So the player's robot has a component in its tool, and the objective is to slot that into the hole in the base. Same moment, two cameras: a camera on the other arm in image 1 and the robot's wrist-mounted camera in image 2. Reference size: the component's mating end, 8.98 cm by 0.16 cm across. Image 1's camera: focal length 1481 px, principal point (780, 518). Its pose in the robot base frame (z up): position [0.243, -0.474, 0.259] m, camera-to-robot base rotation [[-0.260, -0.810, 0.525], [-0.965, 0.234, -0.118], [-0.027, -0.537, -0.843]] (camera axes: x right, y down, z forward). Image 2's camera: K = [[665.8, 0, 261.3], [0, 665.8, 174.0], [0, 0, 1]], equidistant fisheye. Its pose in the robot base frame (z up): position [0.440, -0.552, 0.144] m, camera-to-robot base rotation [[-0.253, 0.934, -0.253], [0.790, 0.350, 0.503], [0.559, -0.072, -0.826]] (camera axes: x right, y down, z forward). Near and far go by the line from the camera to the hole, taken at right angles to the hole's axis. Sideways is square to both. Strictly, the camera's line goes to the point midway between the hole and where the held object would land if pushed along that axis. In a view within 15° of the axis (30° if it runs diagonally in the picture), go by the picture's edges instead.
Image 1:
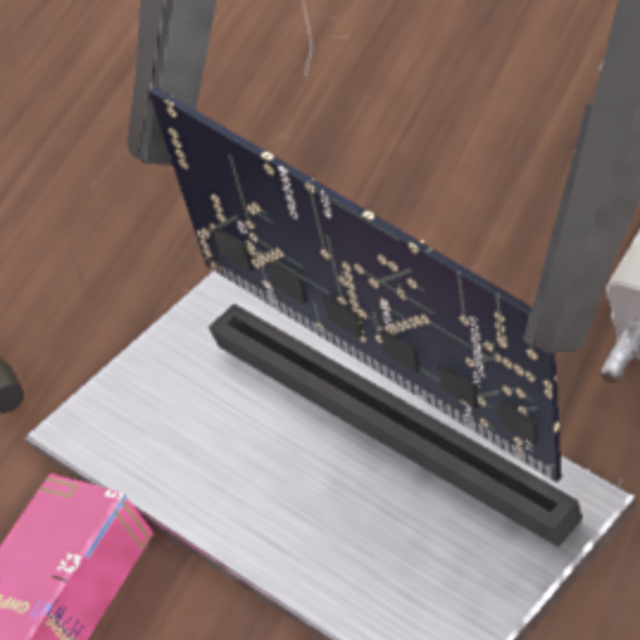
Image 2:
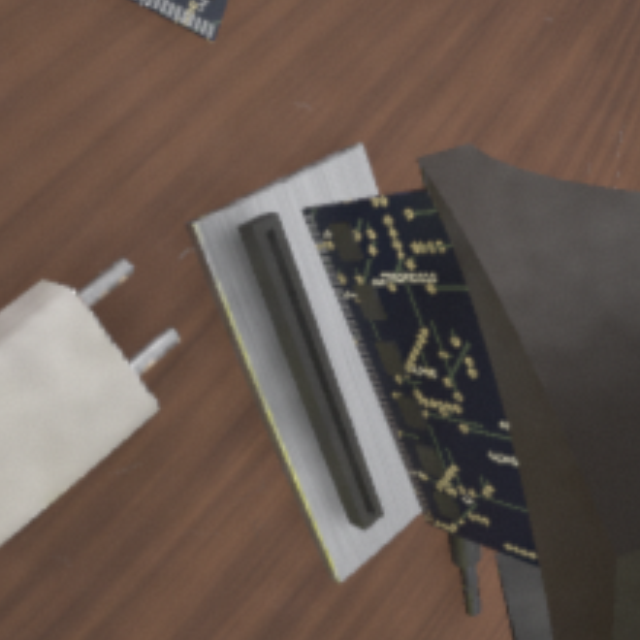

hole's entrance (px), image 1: (384, 409)
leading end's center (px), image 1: (377, 369)
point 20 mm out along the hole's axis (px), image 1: (359, 349)
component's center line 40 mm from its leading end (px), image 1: (347, 223)
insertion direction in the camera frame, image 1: [0.03, 0.54, 0.84]
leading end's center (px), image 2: (373, 382)
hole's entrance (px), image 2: (326, 389)
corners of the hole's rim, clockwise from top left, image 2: (267, 237), (275, 233), (374, 510), (368, 515)
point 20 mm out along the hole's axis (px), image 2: (380, 404)
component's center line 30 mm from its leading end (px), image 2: (462, 400)
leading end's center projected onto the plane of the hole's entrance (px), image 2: (323, 370)
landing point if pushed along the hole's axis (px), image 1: (400, 424)
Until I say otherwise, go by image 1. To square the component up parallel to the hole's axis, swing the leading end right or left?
right
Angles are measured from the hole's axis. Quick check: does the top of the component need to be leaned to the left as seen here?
Yes.
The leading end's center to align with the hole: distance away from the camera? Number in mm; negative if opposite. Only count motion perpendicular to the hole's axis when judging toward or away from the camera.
5
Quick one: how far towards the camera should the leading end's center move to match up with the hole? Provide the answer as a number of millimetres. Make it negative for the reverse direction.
-5
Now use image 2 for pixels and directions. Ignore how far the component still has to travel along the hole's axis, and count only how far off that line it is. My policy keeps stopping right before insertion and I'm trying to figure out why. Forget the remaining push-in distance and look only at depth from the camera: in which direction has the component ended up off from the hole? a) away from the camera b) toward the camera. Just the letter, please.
b
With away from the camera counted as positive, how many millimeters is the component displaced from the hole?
-3 mm
